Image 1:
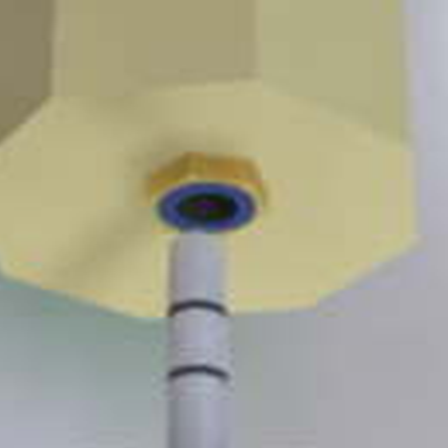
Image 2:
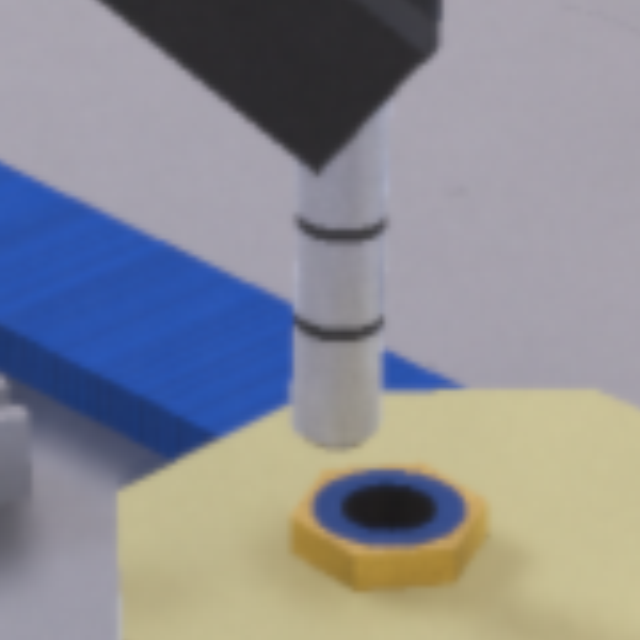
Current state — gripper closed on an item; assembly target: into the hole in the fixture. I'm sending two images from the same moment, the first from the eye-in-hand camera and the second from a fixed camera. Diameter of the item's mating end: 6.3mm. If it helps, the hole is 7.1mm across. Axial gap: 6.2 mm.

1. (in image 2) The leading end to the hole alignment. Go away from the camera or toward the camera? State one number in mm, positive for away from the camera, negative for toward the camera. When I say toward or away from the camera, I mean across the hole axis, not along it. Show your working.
Image 2: leading end at x=335, y=435, hole at x=389, y=508
Image 1: leading end at x=197, y=239, hole at x=207, y=208
Let g be the gap along the axis, d the offset away from image 2's camera, and s the offset to the right in image 2
s ≈ -4.0 mm
In image 2 it looks 5.0 mm out along the axis: 0.87 g + 0.49 d = 5.0
In image 1 it looks -1.1 mm across the axis (right is positive): 1.0 d + 0.08 s = -1.1
Solving: g = 6.2 mm, d = -0.8 mm
=> 0.8
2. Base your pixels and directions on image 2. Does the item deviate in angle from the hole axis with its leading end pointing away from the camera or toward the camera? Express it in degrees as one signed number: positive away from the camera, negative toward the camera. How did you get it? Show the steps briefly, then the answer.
If it were straight, the item would be seen about 62° from end-on
It's seen about 61° from end-on
Its tail end leans 62 - 61 = 1° toward the camera, so its leading end points away from the camera
=> 1
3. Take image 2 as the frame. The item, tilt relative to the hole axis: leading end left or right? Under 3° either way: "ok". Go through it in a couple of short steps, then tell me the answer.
Leading end at x=335, y=435
20 mm back along its center line: x=342, y=175
If it were straight, that would be at x=339, y=175
The difference has a component of 2.8 px right
At about 14.51 px/mm, that's 2.8 / 14.51 = 0.2 mm
Its tail end leans asin(0.2 / 20) = 1° that way, so its leading end points left
=> ok
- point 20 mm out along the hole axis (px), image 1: x=207, y=369
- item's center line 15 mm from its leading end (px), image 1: x=197, y=364
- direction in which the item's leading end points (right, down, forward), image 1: [0.00, -0.93, 0.37]
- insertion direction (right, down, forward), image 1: [0.00, -0.92, 0.38]
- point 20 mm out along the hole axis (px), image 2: x=395, y=254
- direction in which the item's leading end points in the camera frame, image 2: [-0.03, 0.77, 0.64]
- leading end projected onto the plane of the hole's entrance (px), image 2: x=333, y=512
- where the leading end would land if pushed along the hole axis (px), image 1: x=197, y=190
